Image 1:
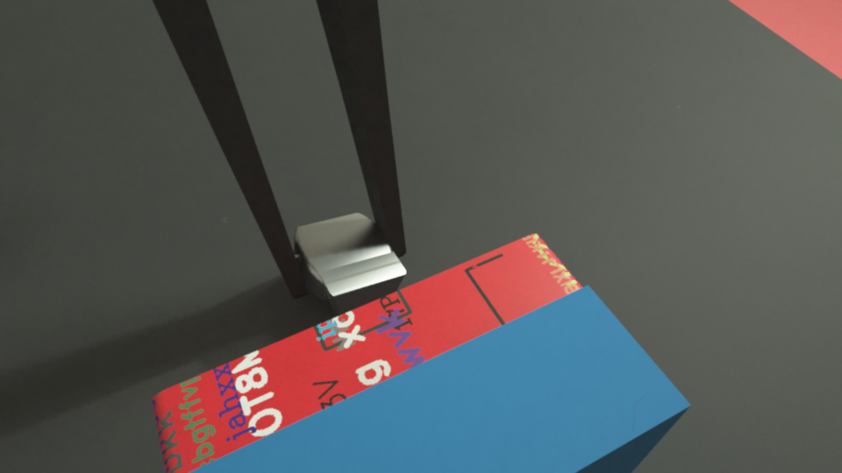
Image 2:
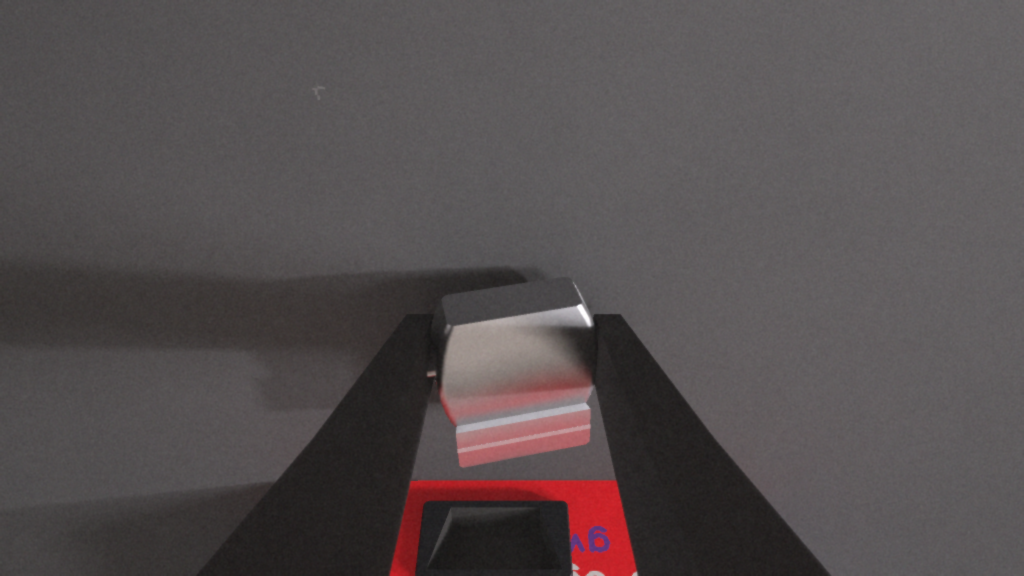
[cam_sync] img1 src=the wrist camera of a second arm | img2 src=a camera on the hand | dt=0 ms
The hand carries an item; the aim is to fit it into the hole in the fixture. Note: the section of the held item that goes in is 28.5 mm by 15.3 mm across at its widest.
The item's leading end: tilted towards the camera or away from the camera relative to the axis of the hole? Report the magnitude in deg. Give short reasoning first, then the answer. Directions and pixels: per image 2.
If it were straight, the item would be seen about 44° from end-on
It's seen about 44° from end-on
Its back end leans 44 - 44 = 0°
Answer: 0°

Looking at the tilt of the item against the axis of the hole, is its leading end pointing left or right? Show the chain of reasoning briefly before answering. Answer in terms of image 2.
Leading end at [517, 431]
30 mm back along its center line: [512, 326]
If it were straight, that would be at [518, 325]
The difference has a component of 5.5 px left
At about 5.0 px/mm, that's 5.5 / 5.0 = 1.1 mm
Its back end leans asin(1.1 / 30) = 2° that way, so its leading end points right
Answer: right

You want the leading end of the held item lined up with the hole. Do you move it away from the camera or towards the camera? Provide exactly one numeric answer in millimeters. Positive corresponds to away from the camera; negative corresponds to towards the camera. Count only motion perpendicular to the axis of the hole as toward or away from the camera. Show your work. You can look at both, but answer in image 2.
Image 2: leading end at [517, 431], hole at [494, 537]
Image 1: leading end at [368, 298], hole at [388, 367]
Let g be the gap along the axis, d the offset away from image 2's camera, and s the offset to the right in image 2
s ≈ 5.6 mm
In image 2 it looks 22.1 mm out along the axis: 0.59 g + 0.8 d - 0.02 s = 22.1
In image 1 it looks 24.1 mm out along the axis: 0.9 g - 0.42 d - 0.07 s = 24.1
Solving: g = 29.9 mm, d = 5.7 mm
Answer: -5.7

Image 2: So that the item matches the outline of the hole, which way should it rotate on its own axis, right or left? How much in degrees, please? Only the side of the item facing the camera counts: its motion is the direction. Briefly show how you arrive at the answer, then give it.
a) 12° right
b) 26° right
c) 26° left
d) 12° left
Across its leading end, its midline runs from [458, 442] to [575, 421]
Matched to the hole, that would run from [458, 433] to [577, 430]
So it's rolled about 12° right
Answer: d

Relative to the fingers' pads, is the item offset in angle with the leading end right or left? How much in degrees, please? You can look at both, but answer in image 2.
right, 2°

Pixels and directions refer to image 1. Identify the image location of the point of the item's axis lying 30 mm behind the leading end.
[334, 240]

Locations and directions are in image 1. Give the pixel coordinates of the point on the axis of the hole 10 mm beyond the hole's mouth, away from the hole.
[375, 341]

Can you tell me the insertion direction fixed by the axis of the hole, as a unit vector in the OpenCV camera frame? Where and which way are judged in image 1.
[0.45, 0.68, -0.58]

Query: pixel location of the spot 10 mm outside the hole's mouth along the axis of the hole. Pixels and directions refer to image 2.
[494, 510]

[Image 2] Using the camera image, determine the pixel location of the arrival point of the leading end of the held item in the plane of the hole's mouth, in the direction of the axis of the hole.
[517, 517]

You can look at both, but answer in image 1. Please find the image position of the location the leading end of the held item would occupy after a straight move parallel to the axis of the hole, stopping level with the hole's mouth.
[405, 367]
